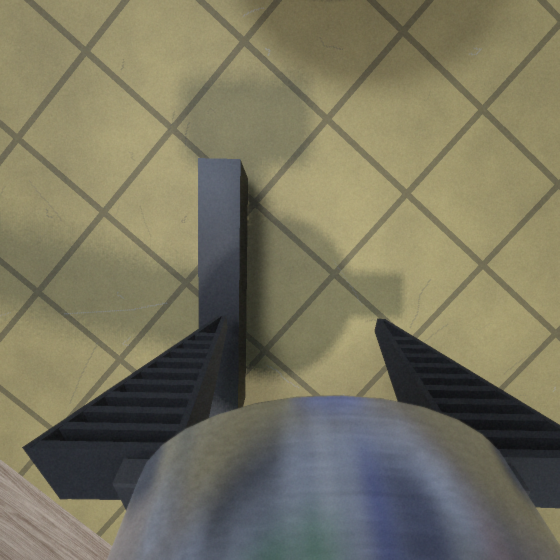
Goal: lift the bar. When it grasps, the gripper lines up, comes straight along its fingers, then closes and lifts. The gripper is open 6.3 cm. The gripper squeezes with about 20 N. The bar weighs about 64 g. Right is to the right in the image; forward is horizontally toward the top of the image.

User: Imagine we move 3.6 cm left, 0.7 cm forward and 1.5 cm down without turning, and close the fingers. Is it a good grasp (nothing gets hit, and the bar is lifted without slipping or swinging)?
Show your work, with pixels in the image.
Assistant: Open fingertips: (155, 299) and (289, 301)
Their height above the table: 2.6 cm
Way in: clear.
The fingers overlap it by 0.7 cm from their tips.
Width at the pads: 1.7 cm
Once gripped, the pads press on it head-on.
Weight: about 64 g
Center of mass: (225, 294)
The pads can hold that.
Answer: Yes.

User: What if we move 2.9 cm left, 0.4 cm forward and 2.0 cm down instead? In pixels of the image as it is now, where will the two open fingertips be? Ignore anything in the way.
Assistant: (175, 304) and (303, 307)
